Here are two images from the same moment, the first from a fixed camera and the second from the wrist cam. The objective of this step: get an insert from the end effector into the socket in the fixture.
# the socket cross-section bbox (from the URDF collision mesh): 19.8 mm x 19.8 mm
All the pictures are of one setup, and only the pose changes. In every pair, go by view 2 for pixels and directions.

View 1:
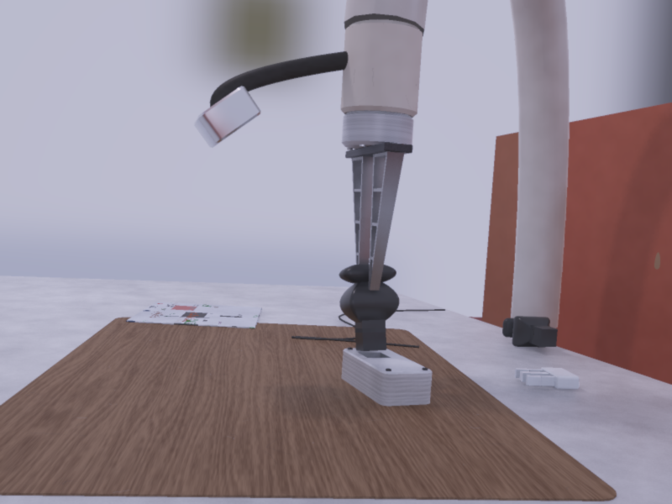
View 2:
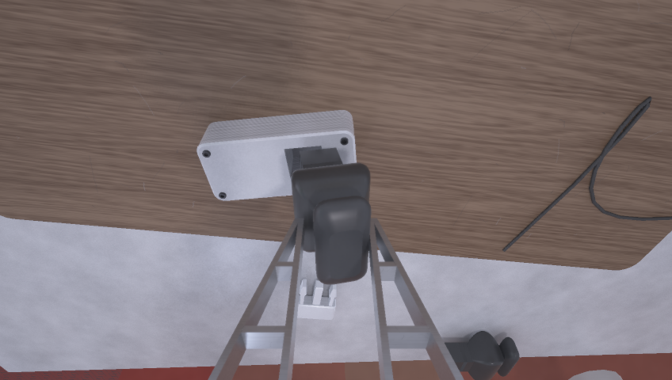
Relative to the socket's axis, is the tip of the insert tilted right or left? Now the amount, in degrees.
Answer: 10 degrees left
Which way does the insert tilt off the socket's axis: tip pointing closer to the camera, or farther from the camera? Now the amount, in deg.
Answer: 4 degrees farther
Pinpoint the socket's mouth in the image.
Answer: (305, 162)

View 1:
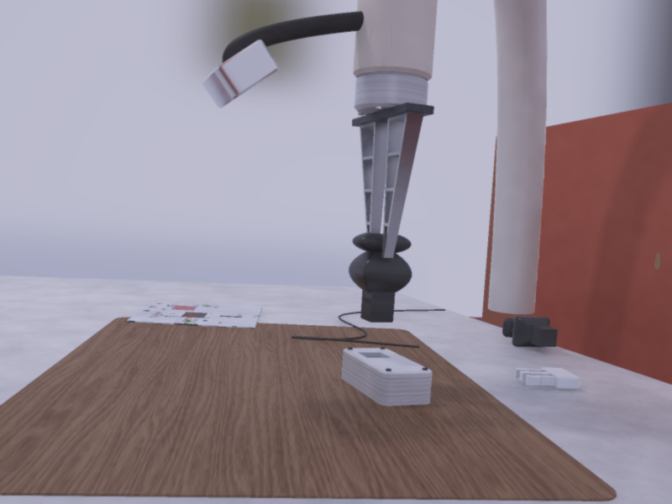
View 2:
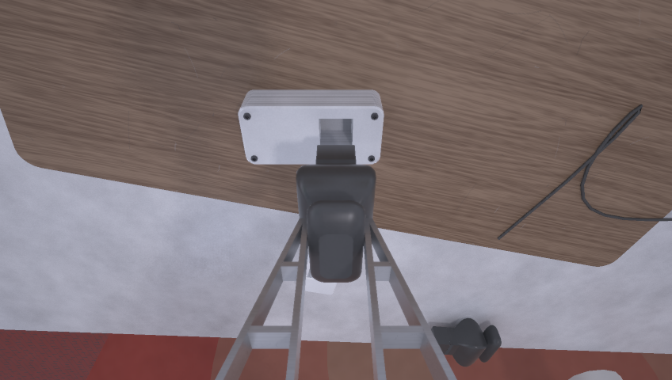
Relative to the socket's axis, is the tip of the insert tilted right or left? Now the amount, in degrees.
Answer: 0 degrees
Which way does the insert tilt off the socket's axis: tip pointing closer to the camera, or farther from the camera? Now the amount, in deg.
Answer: 0 degrees
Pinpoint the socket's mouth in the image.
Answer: (336, 133)

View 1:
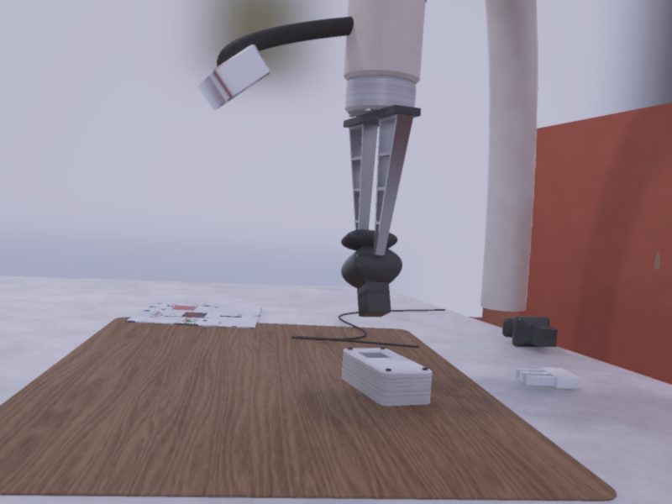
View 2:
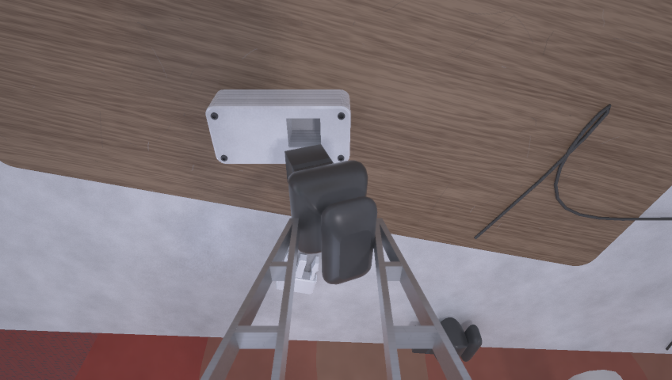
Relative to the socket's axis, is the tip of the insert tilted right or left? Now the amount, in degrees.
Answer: 21 degrees left
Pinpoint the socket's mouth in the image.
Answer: (304, 133)

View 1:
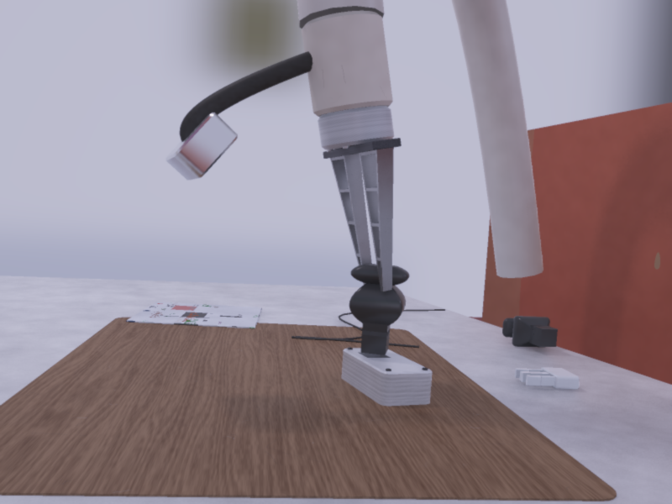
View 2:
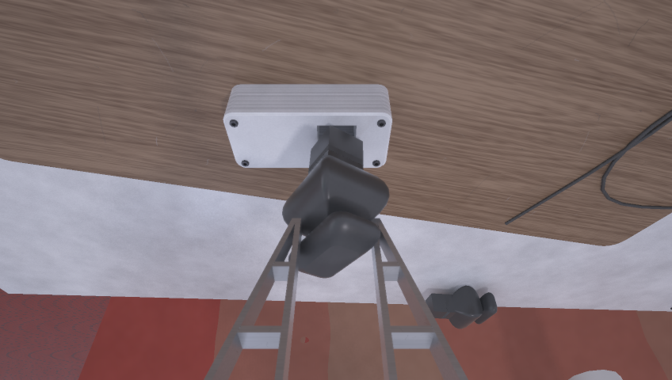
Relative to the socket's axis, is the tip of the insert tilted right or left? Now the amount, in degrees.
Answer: 2 degrees right
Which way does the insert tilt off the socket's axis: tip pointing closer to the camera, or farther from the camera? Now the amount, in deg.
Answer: 1 degree farther
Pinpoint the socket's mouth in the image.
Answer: (336, 139)

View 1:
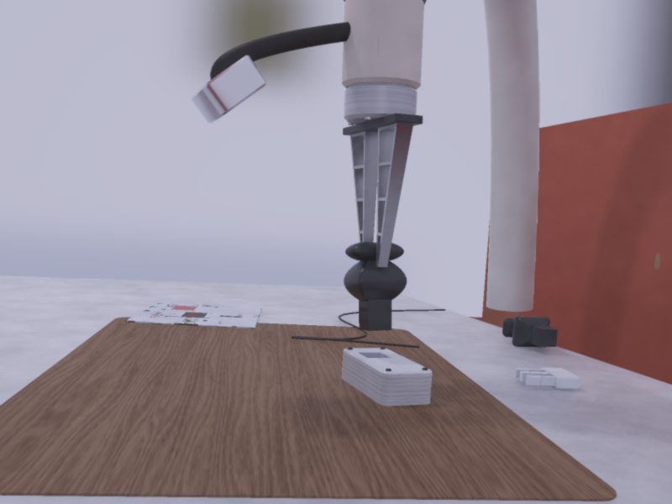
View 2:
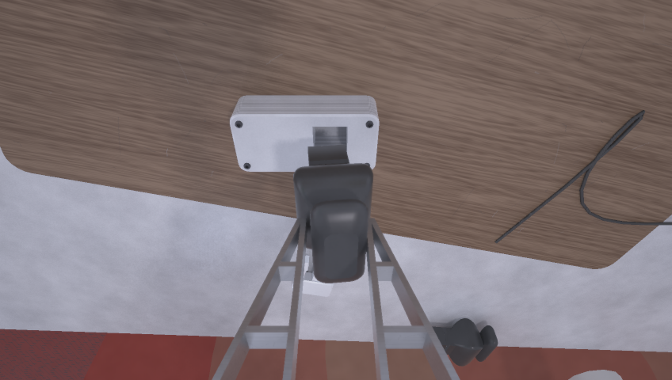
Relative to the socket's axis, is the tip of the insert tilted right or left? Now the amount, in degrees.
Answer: 6 degrees left
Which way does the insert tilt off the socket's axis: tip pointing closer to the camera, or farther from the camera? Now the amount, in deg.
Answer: 2 degrees farther
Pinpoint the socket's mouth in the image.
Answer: (330, 141)
